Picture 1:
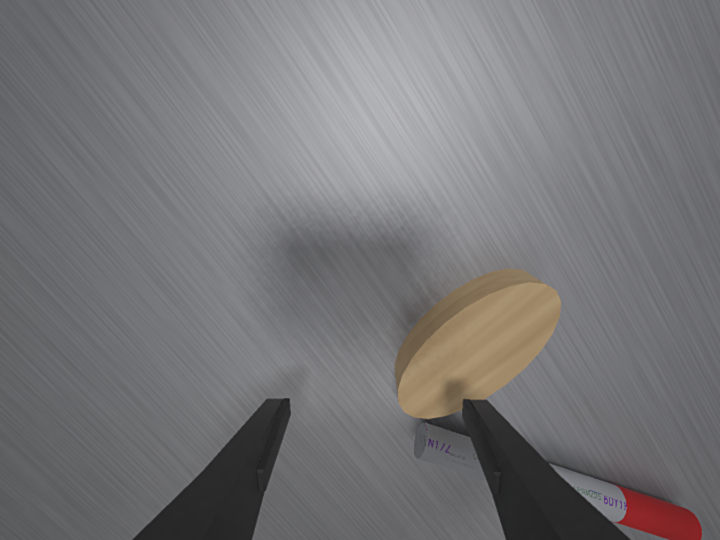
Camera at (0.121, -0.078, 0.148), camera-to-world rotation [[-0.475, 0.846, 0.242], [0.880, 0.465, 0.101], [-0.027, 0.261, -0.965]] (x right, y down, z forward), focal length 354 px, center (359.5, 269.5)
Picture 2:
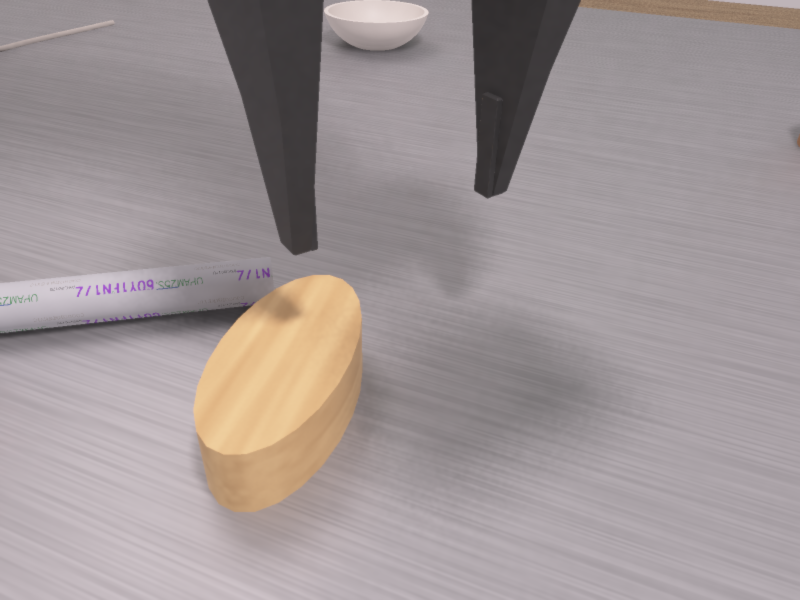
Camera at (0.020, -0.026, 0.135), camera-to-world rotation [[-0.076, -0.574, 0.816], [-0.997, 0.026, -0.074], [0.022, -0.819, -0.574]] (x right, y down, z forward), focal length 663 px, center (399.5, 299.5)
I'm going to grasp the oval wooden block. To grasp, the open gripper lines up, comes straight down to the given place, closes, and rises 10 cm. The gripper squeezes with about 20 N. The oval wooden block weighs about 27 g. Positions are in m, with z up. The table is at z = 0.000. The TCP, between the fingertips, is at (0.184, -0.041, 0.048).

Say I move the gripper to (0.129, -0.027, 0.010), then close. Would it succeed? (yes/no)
no

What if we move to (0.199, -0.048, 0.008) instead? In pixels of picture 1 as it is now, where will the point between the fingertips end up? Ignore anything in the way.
(343, 368)

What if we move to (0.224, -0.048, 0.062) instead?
(294, 522)
